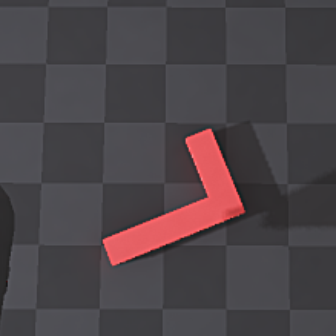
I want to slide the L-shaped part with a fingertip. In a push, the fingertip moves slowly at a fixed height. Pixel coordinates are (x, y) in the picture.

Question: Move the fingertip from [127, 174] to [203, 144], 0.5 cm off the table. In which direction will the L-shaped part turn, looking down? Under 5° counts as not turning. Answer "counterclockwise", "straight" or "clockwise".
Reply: clockwise
